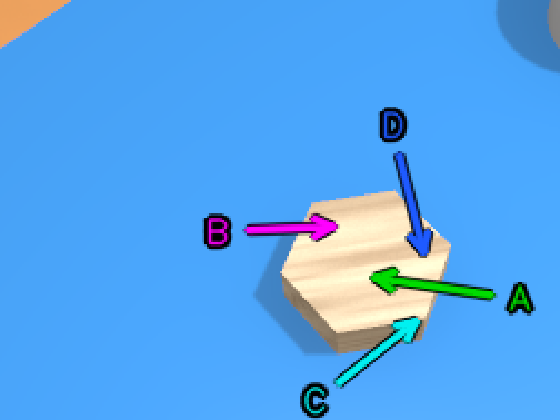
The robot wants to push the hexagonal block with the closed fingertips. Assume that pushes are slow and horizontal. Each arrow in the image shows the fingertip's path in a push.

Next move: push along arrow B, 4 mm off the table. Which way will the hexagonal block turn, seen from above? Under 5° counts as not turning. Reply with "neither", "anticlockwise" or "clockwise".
clockwise
